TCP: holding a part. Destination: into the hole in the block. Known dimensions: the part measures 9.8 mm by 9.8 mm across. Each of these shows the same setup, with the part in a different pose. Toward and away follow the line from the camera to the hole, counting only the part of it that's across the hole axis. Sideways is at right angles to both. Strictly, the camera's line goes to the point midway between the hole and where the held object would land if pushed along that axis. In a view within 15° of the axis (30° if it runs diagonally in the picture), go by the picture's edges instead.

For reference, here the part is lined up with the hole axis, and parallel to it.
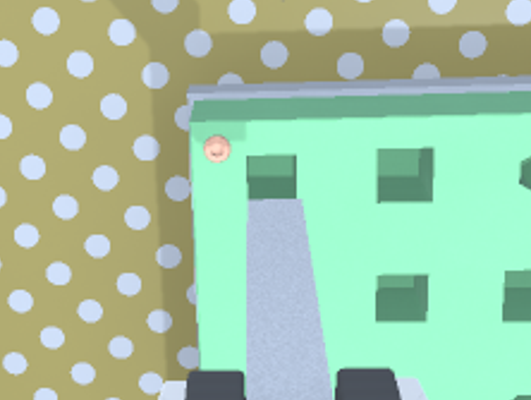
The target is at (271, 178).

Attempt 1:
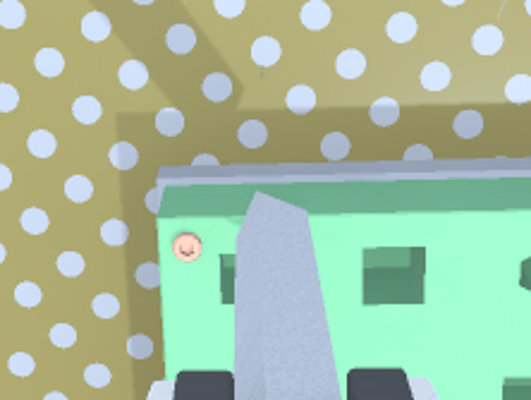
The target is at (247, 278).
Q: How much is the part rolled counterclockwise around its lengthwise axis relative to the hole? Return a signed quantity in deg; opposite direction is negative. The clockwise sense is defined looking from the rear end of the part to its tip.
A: -24
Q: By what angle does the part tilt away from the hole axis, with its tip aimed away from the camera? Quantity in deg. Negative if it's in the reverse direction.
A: 0
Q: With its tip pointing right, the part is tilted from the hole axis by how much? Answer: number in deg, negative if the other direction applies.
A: 0
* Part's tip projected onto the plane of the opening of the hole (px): (270, 217)

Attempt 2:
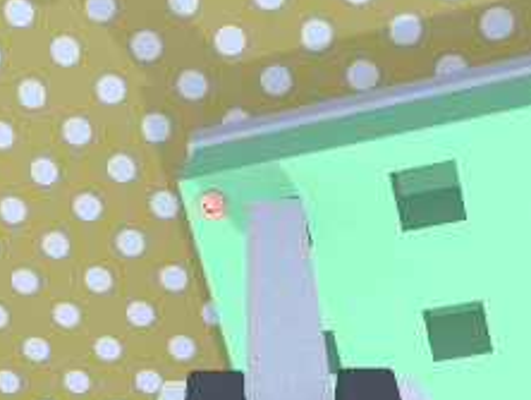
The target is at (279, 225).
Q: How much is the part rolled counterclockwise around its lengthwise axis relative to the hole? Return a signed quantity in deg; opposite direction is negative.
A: -13
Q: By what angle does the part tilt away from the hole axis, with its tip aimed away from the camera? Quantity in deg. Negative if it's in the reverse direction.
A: 4
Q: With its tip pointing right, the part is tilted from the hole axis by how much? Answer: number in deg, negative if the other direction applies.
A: -6
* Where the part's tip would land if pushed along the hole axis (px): (276, 217)

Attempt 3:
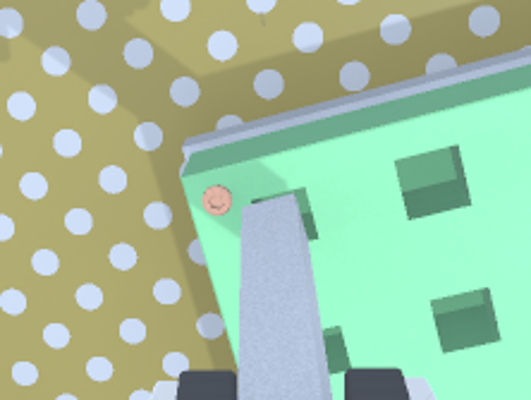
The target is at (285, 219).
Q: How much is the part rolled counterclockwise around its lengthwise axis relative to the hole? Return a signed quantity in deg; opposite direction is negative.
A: 0
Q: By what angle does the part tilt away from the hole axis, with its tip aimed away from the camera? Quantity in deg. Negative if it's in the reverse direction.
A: -2
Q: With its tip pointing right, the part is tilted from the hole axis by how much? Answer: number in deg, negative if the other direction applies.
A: -3
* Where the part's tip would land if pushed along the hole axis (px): (275, 219)

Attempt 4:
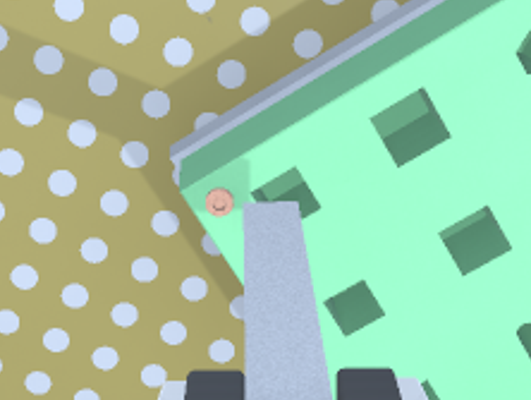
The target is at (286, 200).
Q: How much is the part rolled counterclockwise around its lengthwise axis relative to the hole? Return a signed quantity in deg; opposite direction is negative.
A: -30
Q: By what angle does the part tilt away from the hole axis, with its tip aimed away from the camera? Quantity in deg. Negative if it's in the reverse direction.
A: 3
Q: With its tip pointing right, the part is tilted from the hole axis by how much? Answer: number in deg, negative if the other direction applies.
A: 2
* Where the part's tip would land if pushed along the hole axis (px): (264, 200)

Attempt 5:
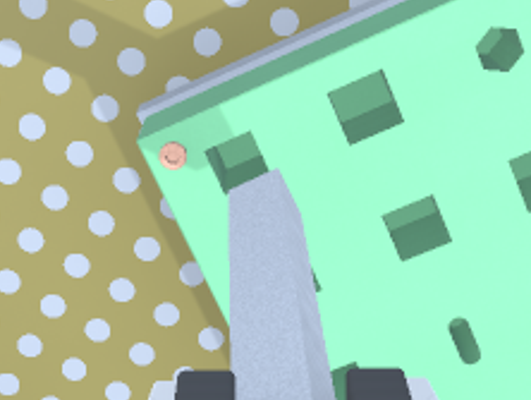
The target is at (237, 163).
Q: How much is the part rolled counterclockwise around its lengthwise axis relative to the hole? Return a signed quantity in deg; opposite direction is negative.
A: 2
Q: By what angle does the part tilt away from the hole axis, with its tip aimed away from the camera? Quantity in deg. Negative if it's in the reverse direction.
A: -3
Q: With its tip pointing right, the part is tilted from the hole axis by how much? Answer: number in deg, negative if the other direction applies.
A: -1
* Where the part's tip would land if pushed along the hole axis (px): (263, 167)

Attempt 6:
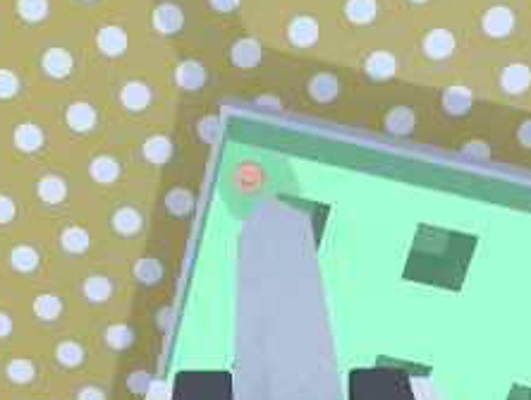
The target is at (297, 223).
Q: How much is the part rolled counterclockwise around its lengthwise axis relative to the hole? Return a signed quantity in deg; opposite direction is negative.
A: -12
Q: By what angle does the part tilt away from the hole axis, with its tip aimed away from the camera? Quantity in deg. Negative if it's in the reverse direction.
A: 0
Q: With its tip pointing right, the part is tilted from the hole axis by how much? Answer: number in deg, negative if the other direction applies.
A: 0
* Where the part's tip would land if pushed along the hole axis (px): (272, 217)

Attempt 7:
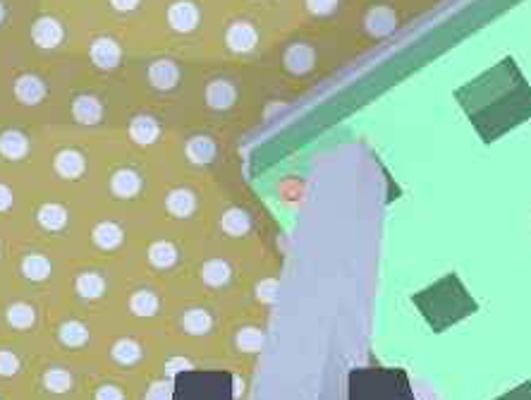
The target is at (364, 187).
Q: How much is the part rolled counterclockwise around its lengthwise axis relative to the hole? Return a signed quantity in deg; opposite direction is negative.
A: -7
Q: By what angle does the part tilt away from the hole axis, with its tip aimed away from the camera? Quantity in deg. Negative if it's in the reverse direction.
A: -4
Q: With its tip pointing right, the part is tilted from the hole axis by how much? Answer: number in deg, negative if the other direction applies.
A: 12
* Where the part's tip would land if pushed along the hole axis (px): (348, 165)
